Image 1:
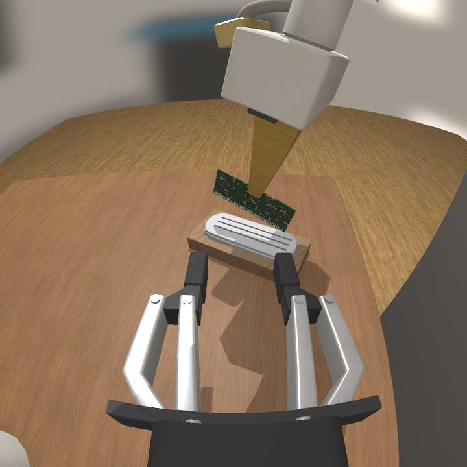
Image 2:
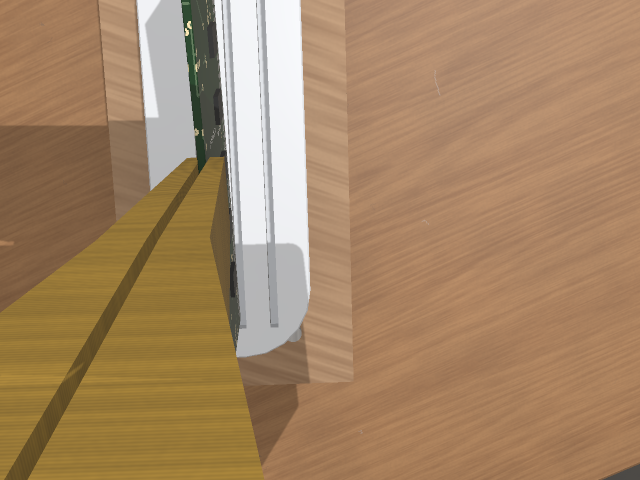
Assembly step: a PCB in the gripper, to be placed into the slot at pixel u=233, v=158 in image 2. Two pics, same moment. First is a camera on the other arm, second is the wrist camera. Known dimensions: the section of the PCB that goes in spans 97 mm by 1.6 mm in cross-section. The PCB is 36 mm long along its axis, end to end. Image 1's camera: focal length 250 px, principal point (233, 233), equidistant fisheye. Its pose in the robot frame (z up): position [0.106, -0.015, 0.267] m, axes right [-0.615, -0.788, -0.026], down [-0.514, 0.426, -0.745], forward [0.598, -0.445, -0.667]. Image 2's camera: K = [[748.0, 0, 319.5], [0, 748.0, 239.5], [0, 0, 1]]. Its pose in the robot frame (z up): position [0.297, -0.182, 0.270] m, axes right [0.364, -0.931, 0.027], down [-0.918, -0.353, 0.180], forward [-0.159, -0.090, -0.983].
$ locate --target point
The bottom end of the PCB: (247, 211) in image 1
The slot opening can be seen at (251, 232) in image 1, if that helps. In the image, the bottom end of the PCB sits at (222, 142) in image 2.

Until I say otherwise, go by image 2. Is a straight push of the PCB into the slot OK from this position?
Not yet. Swing the PCB's rear end 15.8° toward the top of the picture, pivoting on its leading end. Move the PCB 6 mm toward the bottom of the picture. Then guide it straight in.
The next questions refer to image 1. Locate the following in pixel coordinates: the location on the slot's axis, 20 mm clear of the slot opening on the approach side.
(252, 219)
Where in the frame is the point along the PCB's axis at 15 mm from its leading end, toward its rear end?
(251, 202)
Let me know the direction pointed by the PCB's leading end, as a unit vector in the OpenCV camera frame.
[-0.21, 0.63, 0.75]
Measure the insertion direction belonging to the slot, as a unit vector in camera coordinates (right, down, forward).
[0.03, 0.74, 0.67]
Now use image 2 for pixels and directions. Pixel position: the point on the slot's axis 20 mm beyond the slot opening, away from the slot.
(226, 164)
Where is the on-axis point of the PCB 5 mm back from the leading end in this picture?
(220, 149)
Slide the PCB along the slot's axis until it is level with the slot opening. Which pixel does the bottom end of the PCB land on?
(233, 136)
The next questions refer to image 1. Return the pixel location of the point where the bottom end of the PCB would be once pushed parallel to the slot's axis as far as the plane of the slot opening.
(247, 230)
